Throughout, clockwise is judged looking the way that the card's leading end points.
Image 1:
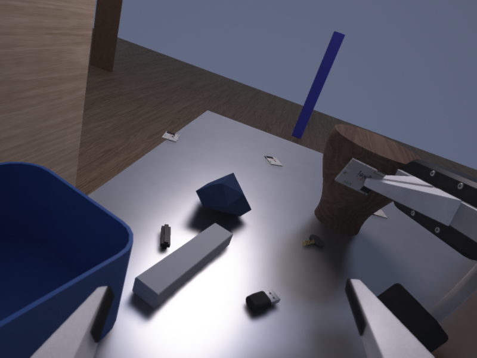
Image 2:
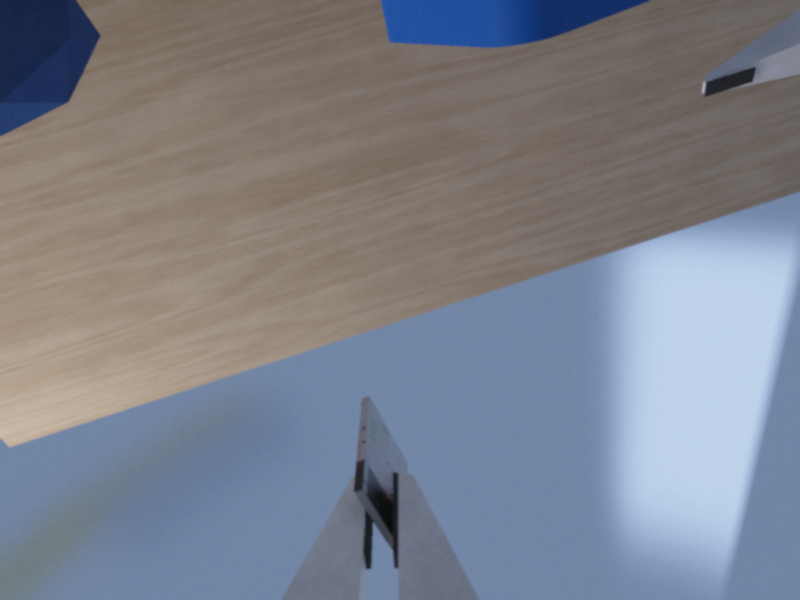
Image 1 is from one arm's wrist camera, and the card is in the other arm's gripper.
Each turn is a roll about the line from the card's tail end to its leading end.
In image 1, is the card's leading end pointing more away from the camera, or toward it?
toward
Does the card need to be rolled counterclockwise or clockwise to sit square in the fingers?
clockwise
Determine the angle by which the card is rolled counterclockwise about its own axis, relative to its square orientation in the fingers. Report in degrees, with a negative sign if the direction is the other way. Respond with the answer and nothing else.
22
